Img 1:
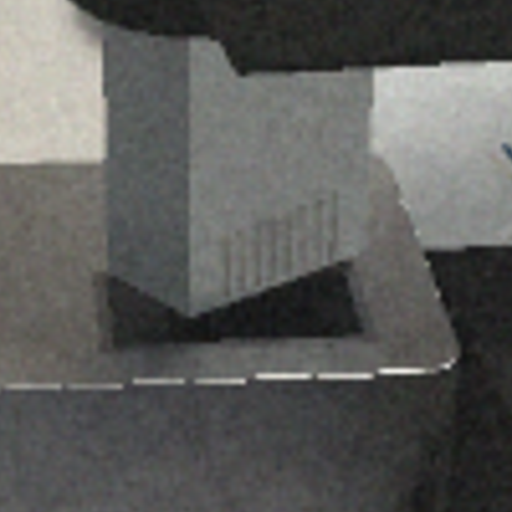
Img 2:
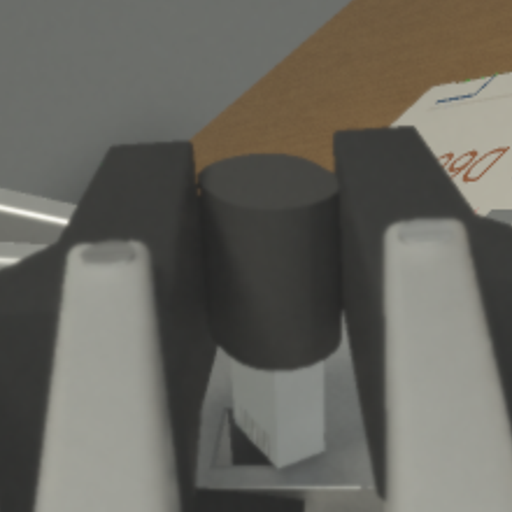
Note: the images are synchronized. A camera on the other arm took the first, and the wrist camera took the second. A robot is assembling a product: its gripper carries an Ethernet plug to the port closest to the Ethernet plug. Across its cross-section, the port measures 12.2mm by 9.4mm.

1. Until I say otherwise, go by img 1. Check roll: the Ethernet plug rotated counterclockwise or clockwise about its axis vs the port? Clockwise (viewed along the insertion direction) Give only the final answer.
Counterclockwise
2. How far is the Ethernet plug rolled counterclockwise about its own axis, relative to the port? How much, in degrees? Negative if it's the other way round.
34
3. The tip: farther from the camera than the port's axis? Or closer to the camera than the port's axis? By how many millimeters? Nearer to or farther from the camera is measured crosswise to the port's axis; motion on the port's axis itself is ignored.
Farther, 4 mm
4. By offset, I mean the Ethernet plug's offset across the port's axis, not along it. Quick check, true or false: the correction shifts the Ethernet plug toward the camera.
True
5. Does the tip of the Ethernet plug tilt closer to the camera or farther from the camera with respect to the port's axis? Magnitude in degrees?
Closer, 1 deg
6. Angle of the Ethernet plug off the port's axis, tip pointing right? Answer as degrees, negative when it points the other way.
0
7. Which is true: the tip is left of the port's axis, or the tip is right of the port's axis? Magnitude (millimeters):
0 mm
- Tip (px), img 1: (236, 265)
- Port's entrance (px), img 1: (231, 306)
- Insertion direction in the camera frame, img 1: [0.03, 0.83, 0.55]
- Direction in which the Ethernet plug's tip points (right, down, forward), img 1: [0.03, 0.84, 0.53]
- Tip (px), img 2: (278, 438)
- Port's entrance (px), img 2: (249, 436)
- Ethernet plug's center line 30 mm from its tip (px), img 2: (270, 223)
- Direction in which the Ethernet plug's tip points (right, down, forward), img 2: [0.02, 0.91, 0.41]
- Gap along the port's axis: 0 mm
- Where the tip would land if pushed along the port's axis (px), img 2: (278, 439)
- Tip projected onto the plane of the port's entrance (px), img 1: (236, 269)
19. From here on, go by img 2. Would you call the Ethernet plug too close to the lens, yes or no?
Yes
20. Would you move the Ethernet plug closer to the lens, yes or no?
No
